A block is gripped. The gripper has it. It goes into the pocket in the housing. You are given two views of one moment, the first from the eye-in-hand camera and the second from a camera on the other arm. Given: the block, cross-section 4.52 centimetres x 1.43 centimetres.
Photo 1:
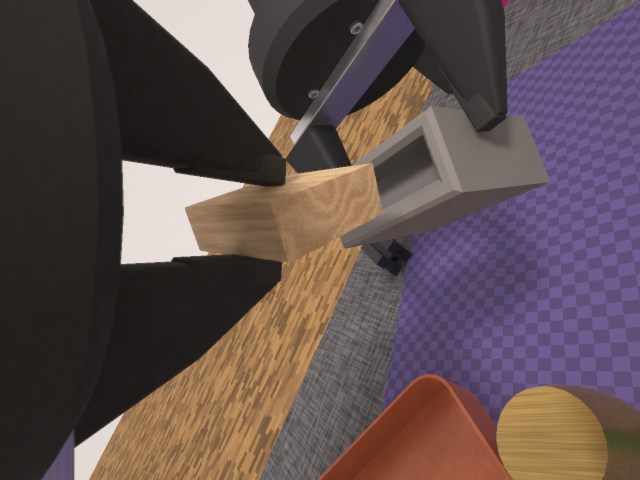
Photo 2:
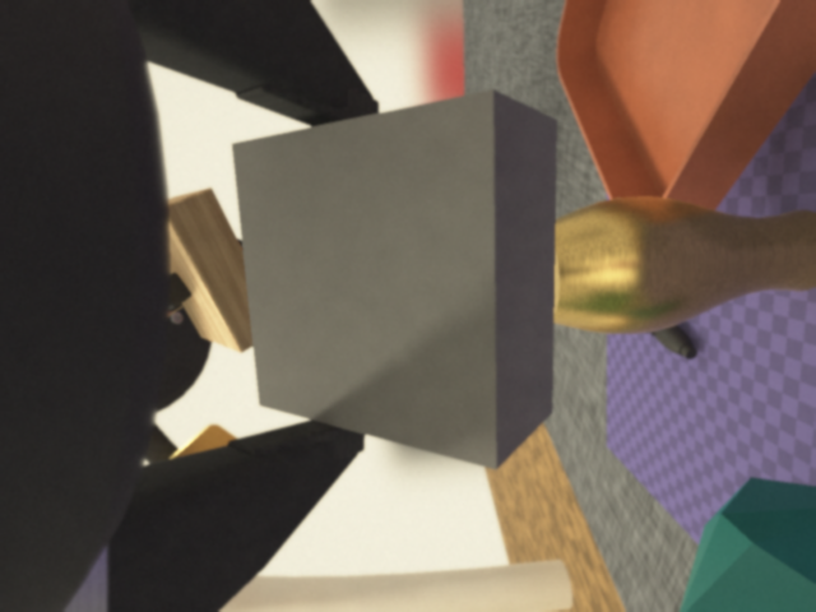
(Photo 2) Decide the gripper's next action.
Swing the block's tail end 14 degrees toward the camera, pivoting on its leading end. Roll it 21 degrees counterclockwise, as seen from its tail end. Then guide it straight in.
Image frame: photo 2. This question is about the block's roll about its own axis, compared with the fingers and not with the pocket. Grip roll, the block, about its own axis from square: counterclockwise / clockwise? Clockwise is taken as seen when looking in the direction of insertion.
Counterclockwise
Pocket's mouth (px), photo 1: (377, 187)
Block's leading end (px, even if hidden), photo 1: (323, 192)
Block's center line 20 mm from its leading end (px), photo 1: (275, 212)
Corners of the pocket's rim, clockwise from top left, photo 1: (334, 192), (418, 134), (435, 179), (346, 228)
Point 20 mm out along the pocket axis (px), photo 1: (335, 190)
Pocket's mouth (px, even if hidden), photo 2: (288, 275)
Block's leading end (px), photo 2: (227, 273)
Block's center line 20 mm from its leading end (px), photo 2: (203, 270)
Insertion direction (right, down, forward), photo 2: [0.83, 0.07, -0.56]
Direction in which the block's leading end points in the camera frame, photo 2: [0.67, 0.11, -0.74]
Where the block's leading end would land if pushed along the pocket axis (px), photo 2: (289, 275)
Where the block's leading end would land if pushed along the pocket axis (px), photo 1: (378, 187)
